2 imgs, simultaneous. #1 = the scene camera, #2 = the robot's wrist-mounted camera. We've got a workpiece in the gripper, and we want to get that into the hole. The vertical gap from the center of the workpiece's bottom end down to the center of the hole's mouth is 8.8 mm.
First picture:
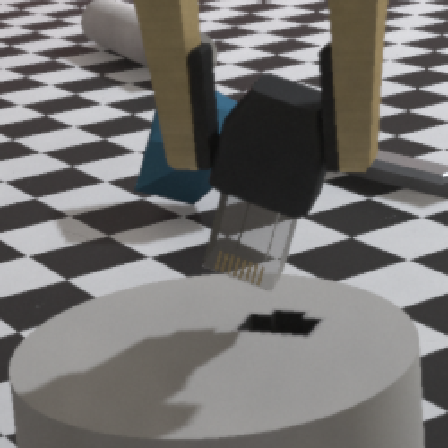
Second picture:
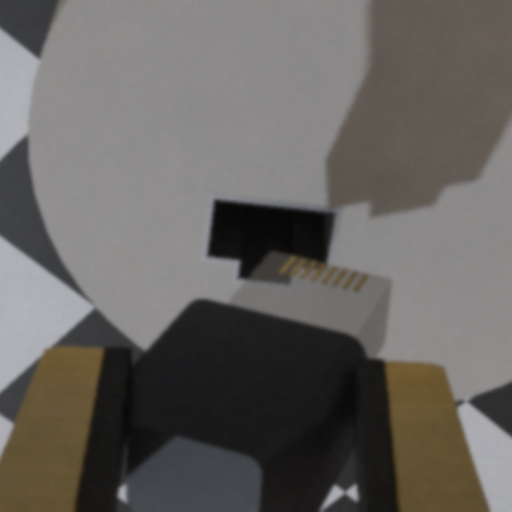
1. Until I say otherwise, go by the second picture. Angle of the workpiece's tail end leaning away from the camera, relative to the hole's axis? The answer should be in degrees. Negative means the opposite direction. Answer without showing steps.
-10

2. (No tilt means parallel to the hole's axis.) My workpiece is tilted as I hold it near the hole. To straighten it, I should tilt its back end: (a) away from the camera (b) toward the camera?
a

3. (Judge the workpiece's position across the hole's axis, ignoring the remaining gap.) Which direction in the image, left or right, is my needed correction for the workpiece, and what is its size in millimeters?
Left, 5.4 mm

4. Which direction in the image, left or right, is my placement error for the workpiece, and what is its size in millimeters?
Right, 5.4 mm

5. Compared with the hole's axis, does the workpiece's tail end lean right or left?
left

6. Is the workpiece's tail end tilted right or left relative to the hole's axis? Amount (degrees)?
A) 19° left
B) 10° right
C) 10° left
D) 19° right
A

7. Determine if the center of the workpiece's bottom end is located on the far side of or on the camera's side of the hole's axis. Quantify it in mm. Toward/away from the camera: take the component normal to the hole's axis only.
0.8 mm to the far side

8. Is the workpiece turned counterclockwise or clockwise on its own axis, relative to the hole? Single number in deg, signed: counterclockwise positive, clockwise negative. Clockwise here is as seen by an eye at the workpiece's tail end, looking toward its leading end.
5
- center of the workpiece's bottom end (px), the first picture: x=242, y=269
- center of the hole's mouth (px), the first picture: x=279, y=324
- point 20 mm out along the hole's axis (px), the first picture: x=270, y=203
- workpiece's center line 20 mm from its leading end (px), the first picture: x=271, y=161
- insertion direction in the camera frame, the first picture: [0.07, 0.97, 0.22]
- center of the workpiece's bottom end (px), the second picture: x=328, y=295
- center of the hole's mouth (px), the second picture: x=270, y=234
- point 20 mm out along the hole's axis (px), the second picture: x=267, y=367
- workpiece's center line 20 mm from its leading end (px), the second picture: x=251, y=402
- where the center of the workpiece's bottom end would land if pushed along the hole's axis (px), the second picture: x=326, y=241
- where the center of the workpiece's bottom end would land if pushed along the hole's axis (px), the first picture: x=246, y=322

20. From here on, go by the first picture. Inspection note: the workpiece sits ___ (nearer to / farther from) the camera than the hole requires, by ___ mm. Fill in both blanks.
Farther from, 2.1 mm

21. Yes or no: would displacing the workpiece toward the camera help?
Yes
